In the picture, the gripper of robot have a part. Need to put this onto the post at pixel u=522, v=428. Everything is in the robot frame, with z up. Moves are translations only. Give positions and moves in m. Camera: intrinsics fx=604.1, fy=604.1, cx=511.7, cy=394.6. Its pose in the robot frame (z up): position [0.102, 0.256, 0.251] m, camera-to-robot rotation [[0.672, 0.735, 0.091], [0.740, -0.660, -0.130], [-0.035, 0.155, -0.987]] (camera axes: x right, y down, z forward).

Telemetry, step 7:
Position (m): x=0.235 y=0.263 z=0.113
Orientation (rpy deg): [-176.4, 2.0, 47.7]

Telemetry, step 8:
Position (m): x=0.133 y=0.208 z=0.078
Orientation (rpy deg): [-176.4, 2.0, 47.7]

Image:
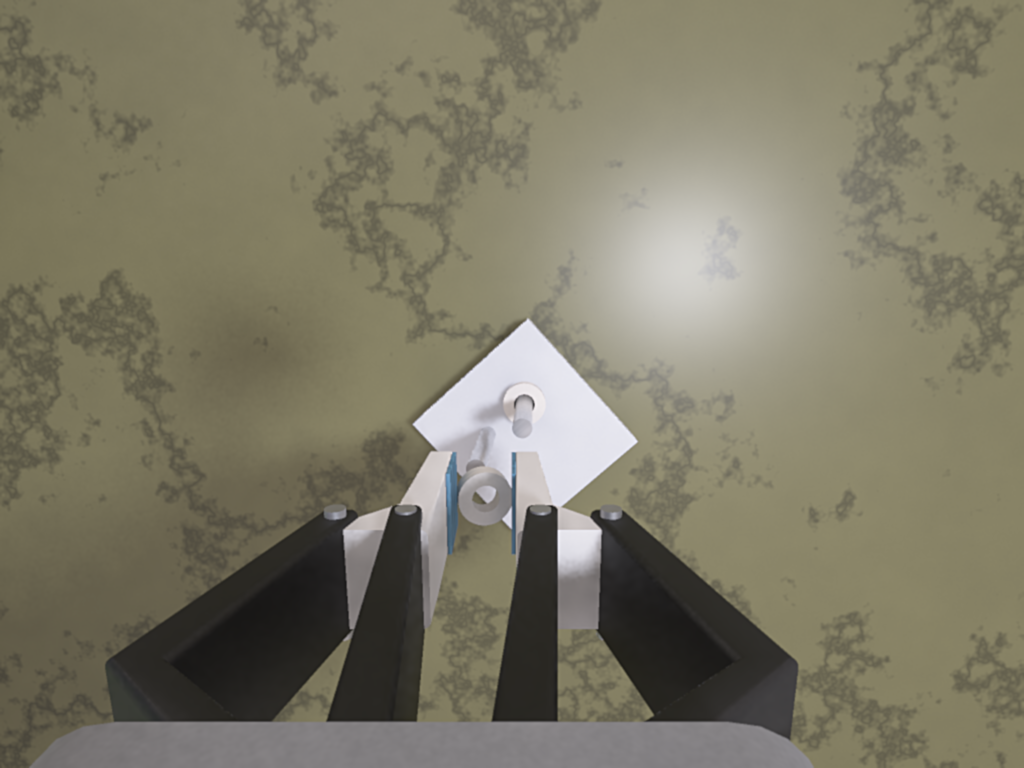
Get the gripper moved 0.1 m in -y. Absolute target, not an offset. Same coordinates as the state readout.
x=0.133 y=0.108 z=0.078

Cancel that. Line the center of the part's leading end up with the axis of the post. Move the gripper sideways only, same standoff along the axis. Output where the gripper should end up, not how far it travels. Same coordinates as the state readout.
x=0.128 y=0.229 z=0.078
